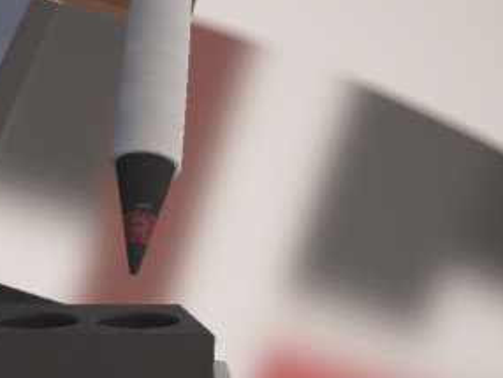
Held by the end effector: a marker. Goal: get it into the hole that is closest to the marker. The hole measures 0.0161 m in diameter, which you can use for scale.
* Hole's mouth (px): (136, 319)
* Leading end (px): (133, 273)
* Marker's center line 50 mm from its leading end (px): (156, 55)
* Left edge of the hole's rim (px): (96, 318)
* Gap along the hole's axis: 9.9 mm
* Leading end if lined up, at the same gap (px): (137, 269)
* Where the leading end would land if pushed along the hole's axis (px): (132, 326)
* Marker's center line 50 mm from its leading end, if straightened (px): (132, 9)

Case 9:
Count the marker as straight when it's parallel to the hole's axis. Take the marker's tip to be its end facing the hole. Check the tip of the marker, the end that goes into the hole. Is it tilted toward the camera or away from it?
Toward the camera

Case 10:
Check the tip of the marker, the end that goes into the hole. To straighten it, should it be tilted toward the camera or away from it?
Away from it

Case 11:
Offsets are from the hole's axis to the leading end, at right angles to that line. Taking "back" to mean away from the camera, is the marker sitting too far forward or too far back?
too far forward

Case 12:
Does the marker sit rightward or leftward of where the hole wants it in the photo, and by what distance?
Leftward, 0.7 mm

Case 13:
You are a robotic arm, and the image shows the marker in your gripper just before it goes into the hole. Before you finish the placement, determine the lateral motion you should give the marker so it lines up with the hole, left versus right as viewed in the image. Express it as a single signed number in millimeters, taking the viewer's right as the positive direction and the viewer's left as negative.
+0.7 mm
